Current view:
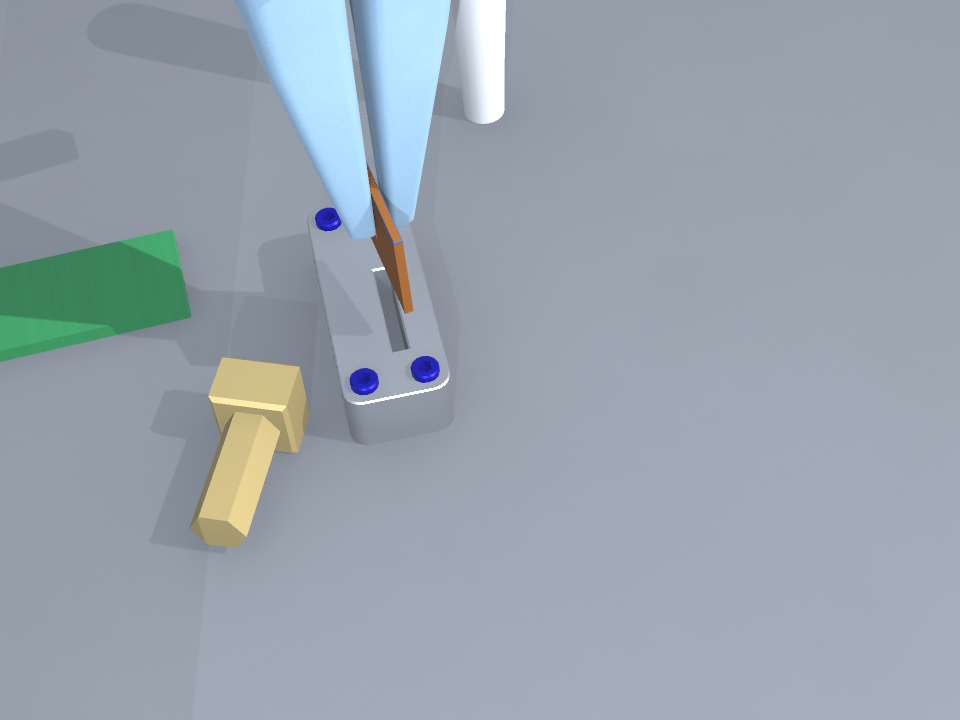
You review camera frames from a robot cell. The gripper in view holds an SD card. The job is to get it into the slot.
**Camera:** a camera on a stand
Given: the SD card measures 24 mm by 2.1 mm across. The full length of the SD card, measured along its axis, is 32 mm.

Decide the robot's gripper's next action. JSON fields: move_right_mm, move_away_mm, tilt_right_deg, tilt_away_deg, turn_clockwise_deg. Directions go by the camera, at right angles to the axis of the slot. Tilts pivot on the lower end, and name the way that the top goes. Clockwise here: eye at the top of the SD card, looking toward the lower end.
{"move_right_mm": -1.2, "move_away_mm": -0.2, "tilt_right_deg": 1, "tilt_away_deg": 12, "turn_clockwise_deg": 10}
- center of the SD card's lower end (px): (390, 271)
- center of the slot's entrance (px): (390, 308)
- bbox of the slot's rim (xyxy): [373, 267, 408, 350]
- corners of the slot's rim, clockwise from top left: (373, 270), (388, 267), (408, 347), (392, 350)
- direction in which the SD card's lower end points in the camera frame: [0.03, 0.44, 0.90]
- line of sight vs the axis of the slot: 40.0 degrees
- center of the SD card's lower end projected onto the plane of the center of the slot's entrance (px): (395, 307)
